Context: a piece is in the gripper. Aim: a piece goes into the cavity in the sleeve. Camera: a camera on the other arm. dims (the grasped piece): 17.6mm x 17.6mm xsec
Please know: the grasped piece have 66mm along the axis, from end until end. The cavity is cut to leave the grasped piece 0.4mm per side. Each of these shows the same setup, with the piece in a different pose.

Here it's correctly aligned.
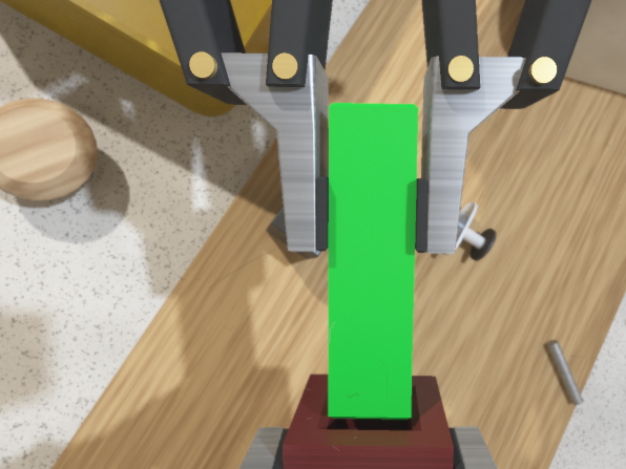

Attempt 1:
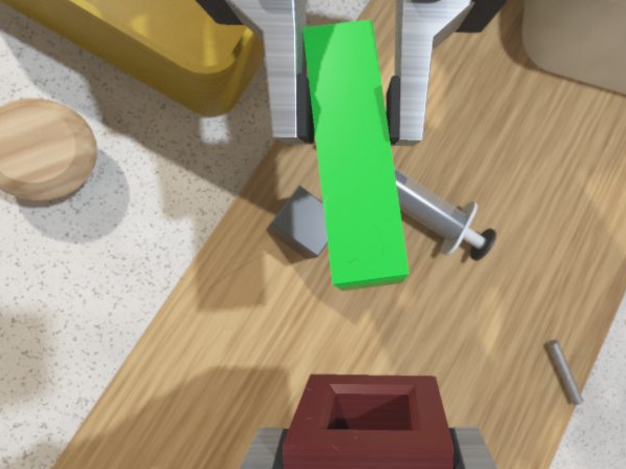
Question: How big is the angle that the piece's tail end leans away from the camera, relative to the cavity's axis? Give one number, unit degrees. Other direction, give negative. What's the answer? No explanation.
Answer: 16.9
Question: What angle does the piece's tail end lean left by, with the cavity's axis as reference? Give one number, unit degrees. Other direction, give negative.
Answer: 8.1
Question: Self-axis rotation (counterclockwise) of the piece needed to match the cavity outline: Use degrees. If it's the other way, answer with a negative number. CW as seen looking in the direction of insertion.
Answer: -1.8
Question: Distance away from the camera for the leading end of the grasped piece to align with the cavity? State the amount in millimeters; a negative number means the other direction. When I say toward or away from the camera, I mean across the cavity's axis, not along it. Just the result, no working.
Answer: -9.8
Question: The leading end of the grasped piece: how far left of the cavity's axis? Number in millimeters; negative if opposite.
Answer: 0.1
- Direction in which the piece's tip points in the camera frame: [0.13, 0.98, -0.16]

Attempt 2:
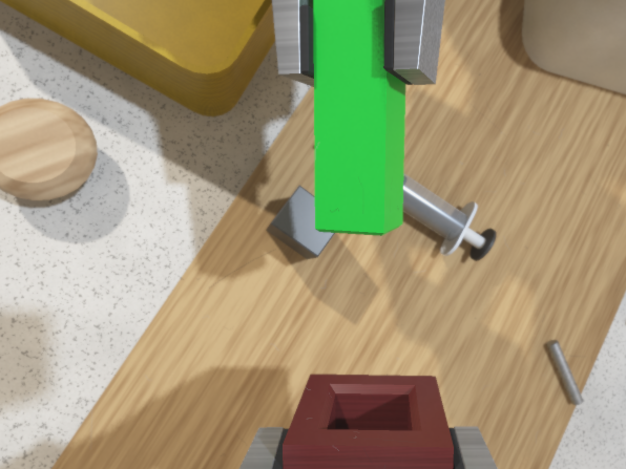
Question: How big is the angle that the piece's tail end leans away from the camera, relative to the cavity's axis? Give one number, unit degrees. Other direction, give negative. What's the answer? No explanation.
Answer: -2.2
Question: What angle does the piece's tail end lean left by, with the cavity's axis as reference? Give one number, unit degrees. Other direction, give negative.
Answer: 0.0
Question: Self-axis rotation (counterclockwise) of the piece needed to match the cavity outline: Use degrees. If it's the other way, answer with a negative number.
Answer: 16.2
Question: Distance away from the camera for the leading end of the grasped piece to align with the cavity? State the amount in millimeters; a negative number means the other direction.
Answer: -16.8
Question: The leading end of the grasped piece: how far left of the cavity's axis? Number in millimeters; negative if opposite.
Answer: 2.9
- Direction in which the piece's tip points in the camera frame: [-0.02, 0.99, 0.16]

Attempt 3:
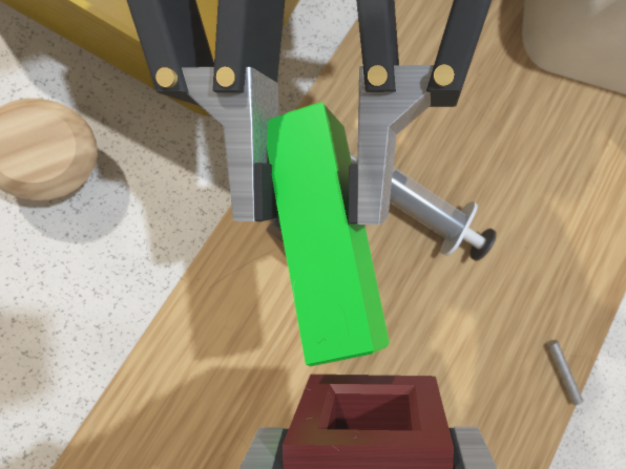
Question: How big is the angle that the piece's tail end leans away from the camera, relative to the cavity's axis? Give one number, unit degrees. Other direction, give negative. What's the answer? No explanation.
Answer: 18.0
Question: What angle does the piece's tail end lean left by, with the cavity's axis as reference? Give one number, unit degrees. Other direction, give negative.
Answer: 12.0
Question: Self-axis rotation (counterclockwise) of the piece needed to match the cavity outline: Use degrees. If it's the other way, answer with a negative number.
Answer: 11.8
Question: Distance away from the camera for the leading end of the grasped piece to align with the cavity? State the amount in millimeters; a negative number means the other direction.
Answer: -13.3
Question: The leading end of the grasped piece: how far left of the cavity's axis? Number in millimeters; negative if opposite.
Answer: 5.1
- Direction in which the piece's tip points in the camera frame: [0.21, 0.96, -0.17]

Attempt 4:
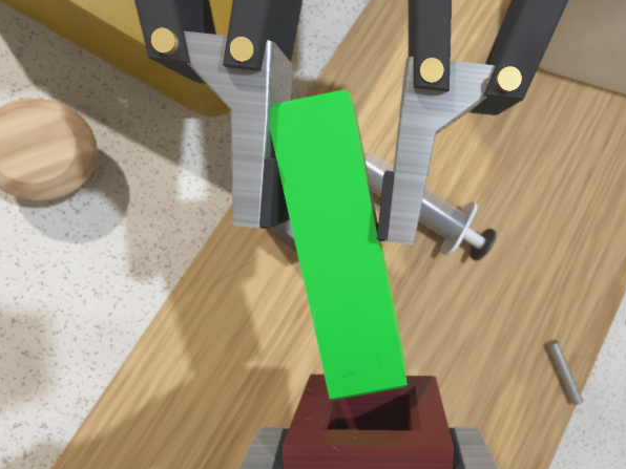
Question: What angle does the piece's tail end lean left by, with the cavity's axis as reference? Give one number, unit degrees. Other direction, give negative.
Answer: 11.9
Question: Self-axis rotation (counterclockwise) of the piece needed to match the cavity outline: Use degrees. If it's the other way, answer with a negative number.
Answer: 0.0
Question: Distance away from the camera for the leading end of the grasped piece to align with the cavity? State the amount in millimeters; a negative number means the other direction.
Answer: -5.2
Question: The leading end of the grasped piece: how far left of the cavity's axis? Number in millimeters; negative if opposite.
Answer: 0.2
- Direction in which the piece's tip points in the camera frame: [0.19, 0.97, 0.13]

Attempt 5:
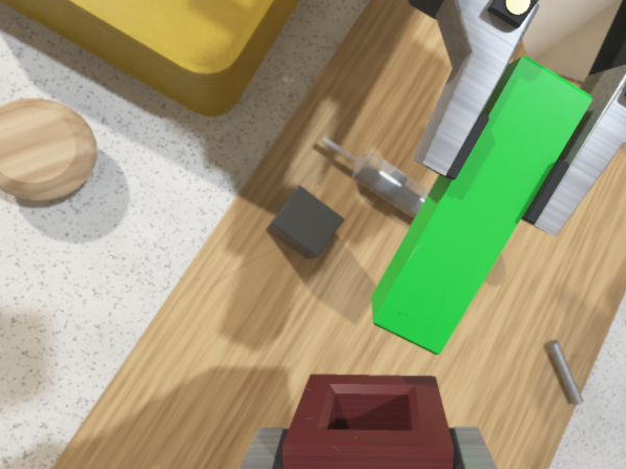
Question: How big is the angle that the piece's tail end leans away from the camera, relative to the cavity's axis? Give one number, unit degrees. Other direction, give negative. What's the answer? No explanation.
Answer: -2.7
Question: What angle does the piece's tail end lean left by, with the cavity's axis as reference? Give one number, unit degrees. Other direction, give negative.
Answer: -27.5
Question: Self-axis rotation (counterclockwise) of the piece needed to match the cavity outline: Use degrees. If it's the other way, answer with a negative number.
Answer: -4.1
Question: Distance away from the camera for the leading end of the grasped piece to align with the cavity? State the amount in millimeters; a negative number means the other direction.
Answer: -8.8
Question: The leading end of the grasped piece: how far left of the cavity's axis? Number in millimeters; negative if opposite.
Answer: -7.1
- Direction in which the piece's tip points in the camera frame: [-0.48, 0.87, 0.16]

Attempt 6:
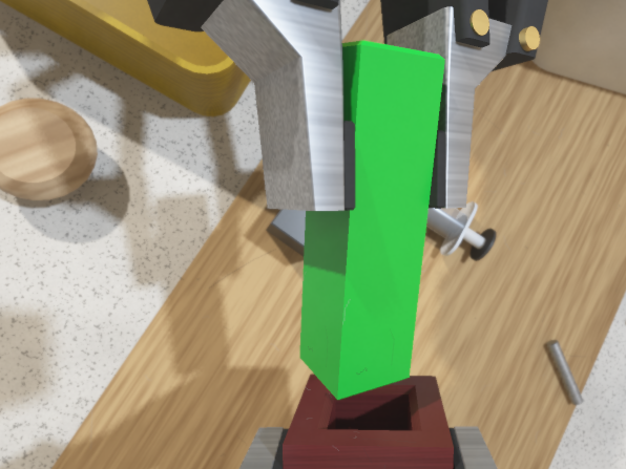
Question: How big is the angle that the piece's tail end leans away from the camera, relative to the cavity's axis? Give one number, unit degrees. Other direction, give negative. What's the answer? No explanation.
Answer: -8.2
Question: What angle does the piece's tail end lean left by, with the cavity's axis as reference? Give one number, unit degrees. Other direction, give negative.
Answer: -3.6
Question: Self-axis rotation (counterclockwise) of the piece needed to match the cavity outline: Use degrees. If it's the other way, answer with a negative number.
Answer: -34.8
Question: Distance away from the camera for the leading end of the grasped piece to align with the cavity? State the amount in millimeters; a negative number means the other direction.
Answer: 4.4
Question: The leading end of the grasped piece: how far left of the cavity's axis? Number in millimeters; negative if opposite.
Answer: 4.1
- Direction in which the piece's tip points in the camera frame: [-0.08, 0.96, 0.26]

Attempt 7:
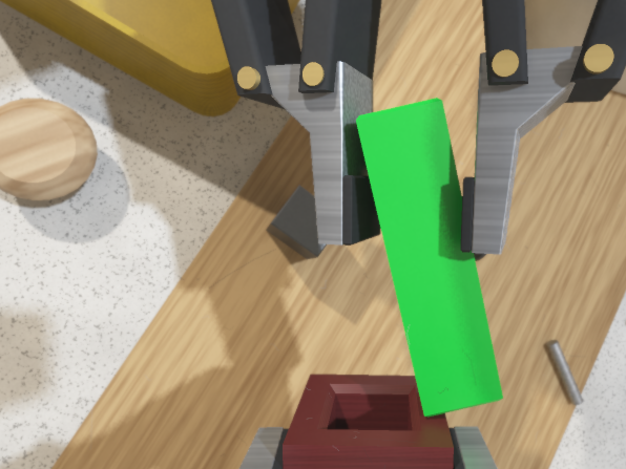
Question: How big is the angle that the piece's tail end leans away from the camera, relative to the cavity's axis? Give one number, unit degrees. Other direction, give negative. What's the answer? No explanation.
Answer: -1.9
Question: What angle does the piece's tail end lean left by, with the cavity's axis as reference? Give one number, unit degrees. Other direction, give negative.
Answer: 13.7
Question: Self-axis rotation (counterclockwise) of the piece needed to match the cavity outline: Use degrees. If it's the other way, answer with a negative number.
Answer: -1.8
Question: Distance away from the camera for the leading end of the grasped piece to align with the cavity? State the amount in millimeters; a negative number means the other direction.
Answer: -3.5
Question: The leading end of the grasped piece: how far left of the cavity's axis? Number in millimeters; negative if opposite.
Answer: -20.1
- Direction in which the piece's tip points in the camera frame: [0.22, 0.97, 0.14]
